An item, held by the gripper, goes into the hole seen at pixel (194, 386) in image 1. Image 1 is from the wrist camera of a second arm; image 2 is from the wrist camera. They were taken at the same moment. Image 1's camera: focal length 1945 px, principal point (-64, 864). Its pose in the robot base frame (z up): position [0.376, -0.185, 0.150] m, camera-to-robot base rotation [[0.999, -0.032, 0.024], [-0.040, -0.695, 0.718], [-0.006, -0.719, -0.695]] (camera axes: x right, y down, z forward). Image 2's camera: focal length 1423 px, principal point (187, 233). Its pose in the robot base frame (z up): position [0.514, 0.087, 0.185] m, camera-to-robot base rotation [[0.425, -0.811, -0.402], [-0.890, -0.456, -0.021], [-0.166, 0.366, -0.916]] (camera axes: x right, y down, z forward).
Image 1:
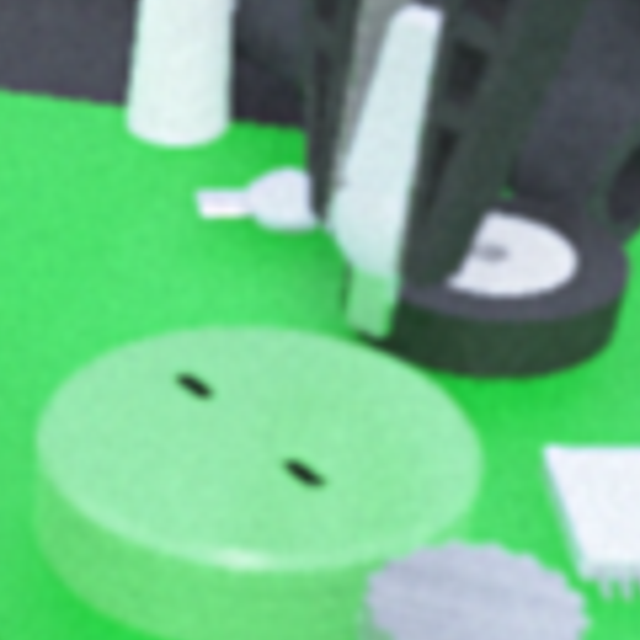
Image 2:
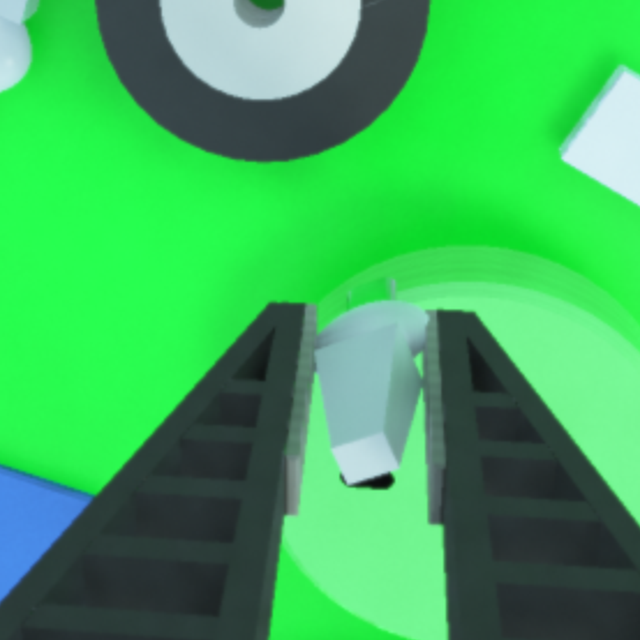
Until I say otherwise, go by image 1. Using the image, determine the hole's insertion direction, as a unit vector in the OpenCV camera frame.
[0.01, 0.72, 0.70]

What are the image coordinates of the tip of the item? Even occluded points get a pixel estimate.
(365, 326)

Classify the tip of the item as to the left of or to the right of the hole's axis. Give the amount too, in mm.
Right, 21.9 mm

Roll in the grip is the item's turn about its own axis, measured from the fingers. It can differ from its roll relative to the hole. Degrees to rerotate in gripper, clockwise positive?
+24°

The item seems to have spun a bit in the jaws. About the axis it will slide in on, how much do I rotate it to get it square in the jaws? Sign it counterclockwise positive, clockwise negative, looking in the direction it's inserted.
-24°

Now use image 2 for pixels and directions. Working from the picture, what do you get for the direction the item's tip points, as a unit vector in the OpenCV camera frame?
[0.14, -0.37, 0.92]

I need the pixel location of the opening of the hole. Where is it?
(367, 478)

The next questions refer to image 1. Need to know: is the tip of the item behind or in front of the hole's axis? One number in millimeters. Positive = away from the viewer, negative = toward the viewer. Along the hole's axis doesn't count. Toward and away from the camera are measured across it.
18.5

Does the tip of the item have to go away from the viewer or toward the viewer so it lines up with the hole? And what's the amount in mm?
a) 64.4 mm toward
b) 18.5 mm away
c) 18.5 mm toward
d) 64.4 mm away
c

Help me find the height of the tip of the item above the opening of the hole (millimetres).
1.0 mm

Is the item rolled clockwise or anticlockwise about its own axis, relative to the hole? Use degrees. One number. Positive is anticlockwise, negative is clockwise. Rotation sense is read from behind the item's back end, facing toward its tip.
24

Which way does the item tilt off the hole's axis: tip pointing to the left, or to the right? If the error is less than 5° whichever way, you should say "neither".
neither

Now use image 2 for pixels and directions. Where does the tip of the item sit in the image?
(371, 290)

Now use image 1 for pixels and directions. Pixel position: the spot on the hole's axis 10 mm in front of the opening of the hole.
(201, 317)

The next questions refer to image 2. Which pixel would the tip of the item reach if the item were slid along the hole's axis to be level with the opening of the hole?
(372, 287)

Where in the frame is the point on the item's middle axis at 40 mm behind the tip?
(365, 446)

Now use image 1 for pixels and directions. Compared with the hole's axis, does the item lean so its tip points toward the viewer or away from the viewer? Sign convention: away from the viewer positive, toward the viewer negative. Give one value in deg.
1

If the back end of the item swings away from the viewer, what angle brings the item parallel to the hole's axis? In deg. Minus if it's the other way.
1

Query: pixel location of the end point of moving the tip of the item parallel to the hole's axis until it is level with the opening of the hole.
(364, 333)

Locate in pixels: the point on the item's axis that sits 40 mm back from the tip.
(419, 37)

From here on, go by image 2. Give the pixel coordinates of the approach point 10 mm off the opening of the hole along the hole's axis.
(363, 518)
